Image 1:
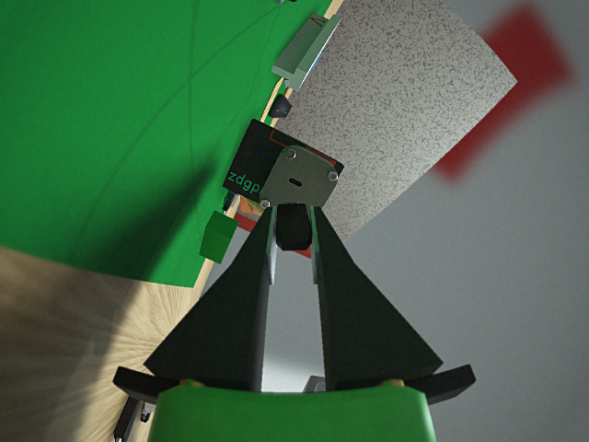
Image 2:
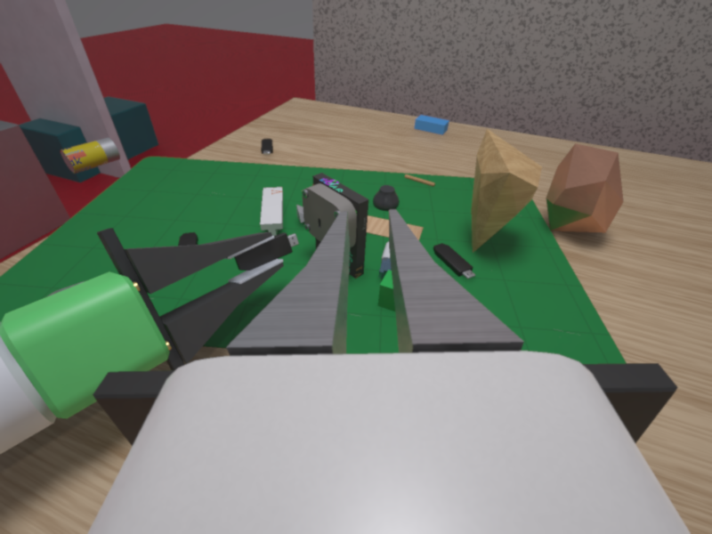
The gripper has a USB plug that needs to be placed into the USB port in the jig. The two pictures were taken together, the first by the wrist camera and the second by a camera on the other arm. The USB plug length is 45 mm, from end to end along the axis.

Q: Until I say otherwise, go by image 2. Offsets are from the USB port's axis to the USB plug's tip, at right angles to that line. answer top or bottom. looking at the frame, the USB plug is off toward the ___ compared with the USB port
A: bottom

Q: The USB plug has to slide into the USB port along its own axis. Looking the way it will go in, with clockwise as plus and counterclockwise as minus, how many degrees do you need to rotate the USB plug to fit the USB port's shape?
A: +28°

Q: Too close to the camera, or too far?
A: Too close.

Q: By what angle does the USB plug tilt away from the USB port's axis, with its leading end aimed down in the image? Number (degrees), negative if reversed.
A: 3

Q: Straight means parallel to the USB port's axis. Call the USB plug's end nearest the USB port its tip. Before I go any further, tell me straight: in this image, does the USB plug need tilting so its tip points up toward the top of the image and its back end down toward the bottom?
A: Yes

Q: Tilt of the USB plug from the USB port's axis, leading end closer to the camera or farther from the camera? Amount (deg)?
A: 1° closer

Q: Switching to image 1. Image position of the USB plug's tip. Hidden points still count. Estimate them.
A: [291, 204]

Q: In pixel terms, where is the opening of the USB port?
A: [295, 182]

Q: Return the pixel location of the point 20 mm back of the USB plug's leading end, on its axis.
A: [292, 218]

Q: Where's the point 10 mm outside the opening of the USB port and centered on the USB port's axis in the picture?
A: [295, 187]

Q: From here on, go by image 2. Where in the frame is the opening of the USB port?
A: [319, 223]

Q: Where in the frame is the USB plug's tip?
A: [296, 239]

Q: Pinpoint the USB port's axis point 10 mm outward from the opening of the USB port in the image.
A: [308, 228]

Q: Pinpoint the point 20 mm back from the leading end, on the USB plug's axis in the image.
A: [271, 249]

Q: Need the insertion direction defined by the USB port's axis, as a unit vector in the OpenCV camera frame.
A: [0.74, -0.42, 0.52]

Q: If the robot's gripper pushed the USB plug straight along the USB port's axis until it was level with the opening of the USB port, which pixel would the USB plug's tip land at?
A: [323, 226]

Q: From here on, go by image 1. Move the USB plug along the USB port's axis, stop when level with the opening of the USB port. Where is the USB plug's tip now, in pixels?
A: [291, 189]

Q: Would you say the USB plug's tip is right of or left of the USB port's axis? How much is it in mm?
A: 2 mm left

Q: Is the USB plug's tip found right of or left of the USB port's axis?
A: Left
